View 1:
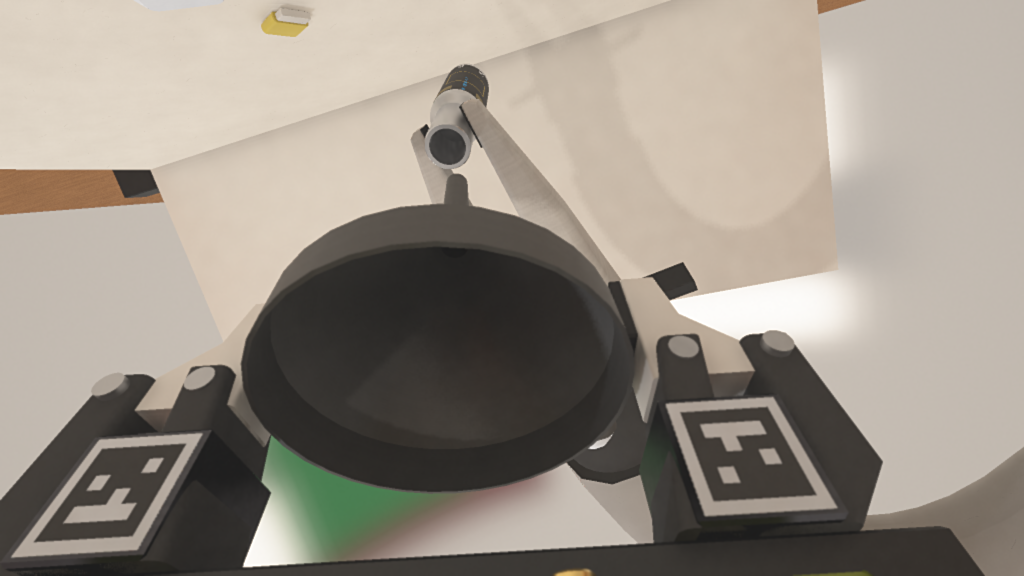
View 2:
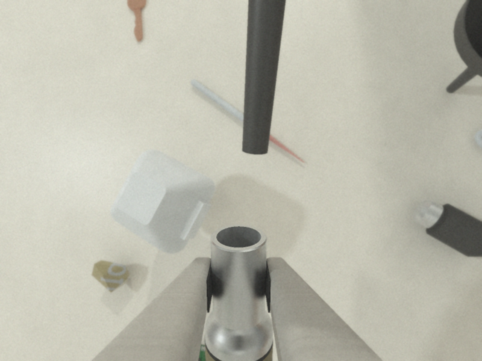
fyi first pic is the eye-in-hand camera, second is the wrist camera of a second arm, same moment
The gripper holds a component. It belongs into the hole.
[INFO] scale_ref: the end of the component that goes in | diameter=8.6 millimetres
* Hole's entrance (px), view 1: [447, 147]
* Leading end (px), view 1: [457, 183]
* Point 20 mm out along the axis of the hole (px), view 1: [440, 167]
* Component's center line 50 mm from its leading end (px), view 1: [453, 274]
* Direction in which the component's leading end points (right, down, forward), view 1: [-0.08, -0.62, 0.78]
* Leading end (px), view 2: [254, 151]
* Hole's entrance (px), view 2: [238, 236]
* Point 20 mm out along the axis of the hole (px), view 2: [238, 173]
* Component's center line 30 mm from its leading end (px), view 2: [265, 24]
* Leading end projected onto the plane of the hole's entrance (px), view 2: [253, 244]
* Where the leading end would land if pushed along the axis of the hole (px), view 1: [464, 152]

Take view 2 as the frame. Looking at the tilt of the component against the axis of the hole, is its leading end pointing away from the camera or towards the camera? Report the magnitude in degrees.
Away, 3°

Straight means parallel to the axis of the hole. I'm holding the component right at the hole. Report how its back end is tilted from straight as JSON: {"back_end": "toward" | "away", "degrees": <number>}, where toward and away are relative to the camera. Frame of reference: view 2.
{"back_end": "toward", "degrees": 3}

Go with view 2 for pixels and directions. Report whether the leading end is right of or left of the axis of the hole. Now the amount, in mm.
Right, 4.5 mm

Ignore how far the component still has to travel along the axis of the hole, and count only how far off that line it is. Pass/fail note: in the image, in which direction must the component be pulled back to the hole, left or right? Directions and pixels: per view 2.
Left

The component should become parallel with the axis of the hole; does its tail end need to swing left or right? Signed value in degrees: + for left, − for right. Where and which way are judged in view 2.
4

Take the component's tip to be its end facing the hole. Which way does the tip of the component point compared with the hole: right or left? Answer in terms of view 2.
Left

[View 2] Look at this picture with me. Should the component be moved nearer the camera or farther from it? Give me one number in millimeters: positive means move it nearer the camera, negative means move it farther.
-4.7 mm

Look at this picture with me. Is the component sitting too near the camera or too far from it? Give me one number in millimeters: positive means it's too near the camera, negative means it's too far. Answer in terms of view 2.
+4.7 mm

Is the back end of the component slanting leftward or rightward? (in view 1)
It slants rightward.

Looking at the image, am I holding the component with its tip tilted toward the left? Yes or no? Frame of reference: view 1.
Yes
